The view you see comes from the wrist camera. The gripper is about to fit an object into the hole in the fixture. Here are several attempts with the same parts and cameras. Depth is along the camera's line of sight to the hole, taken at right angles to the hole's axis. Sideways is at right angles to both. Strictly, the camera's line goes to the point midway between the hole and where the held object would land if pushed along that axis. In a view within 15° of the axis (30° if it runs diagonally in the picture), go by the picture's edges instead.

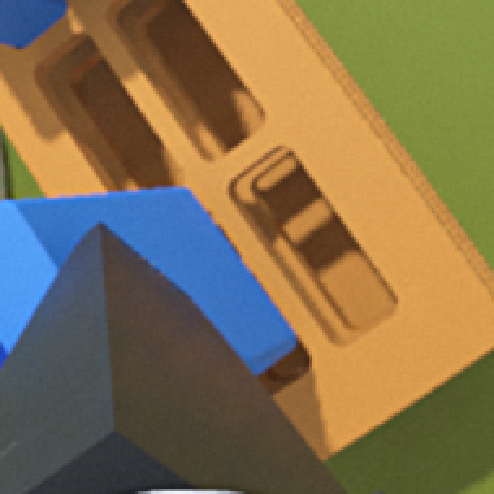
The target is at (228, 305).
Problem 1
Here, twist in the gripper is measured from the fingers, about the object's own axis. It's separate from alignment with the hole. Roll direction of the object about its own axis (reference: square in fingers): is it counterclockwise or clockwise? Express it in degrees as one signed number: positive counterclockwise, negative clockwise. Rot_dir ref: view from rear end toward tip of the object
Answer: 0
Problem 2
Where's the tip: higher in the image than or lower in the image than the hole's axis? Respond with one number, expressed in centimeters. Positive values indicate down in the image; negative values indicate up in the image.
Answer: -0.46

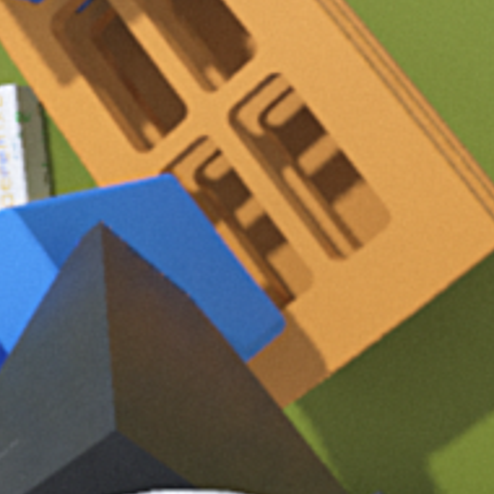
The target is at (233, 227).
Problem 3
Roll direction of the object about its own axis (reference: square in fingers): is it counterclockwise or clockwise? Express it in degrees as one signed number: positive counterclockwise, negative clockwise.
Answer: 0
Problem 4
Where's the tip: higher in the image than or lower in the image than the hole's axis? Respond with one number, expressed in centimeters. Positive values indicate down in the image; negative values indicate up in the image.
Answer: +0.61

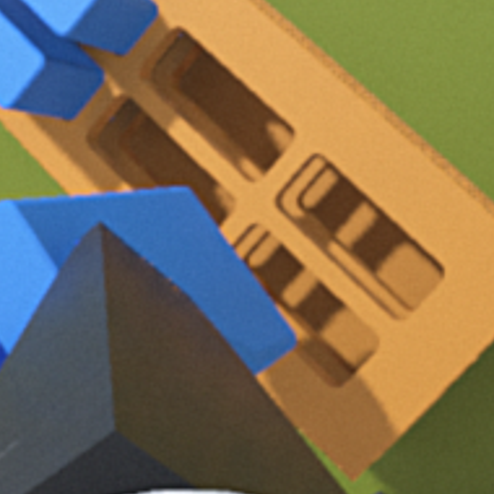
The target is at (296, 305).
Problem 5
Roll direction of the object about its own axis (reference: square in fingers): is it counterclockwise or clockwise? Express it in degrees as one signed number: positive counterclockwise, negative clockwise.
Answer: 0
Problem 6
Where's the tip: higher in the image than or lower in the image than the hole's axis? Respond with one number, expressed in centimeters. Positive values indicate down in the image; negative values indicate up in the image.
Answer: -0.83

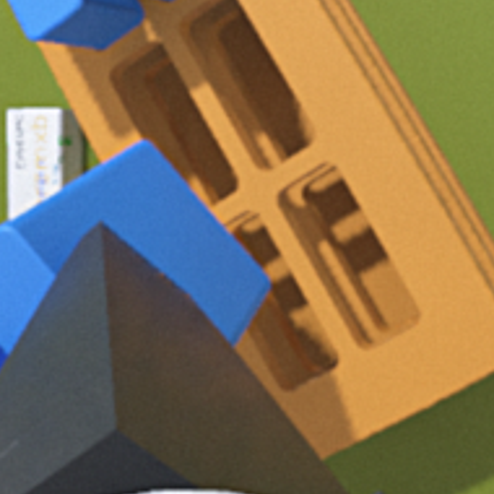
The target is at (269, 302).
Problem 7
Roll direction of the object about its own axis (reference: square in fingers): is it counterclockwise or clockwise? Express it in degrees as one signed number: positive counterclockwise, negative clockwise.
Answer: 0
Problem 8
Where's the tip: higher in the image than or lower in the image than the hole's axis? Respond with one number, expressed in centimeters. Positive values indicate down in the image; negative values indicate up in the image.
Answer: -1.80

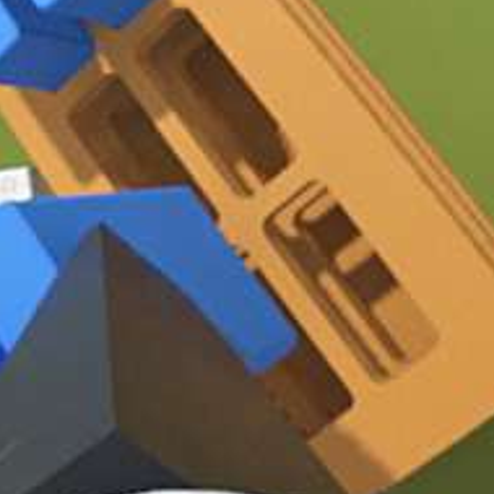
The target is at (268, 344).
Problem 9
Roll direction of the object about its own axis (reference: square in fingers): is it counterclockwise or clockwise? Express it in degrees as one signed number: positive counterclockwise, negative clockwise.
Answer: 0
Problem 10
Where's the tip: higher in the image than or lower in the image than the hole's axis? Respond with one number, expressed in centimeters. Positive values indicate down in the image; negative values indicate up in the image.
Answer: -1.36

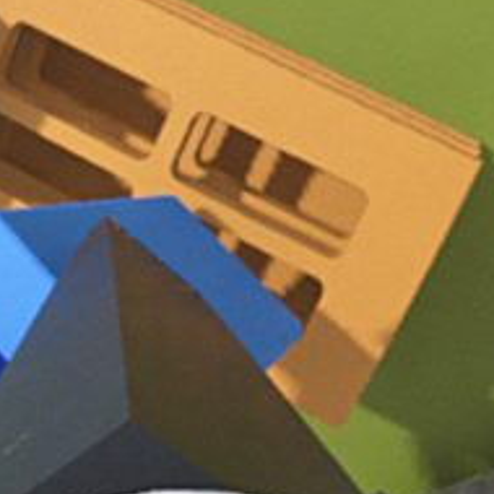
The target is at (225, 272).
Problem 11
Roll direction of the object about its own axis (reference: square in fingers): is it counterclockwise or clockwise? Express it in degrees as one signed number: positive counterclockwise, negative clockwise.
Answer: +9
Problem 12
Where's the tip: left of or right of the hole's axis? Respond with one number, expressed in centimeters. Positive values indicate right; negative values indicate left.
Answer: +0.01

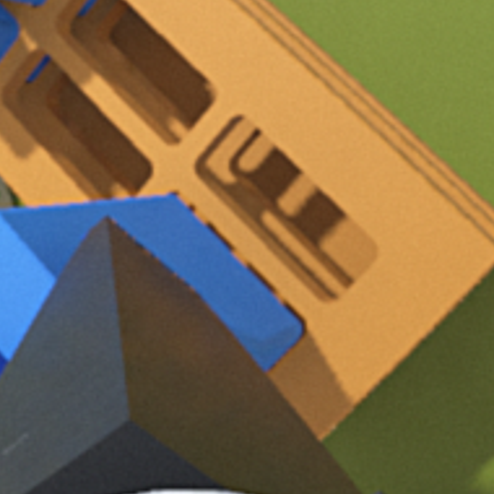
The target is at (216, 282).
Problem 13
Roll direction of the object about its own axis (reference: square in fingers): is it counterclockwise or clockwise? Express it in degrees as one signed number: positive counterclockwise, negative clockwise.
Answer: +8
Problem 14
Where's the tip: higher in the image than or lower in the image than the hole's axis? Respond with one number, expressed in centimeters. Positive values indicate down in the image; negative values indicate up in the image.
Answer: +0.02

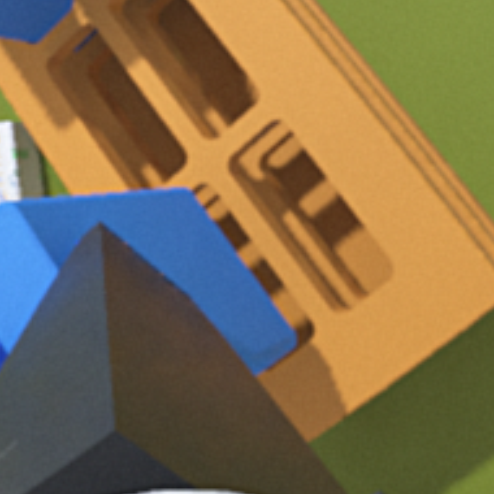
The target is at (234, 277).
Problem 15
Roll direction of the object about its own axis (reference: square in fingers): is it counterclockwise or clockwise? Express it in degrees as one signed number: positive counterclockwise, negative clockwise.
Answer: 0
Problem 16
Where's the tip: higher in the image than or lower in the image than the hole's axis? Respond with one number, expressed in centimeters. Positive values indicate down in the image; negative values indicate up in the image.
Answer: 0.00
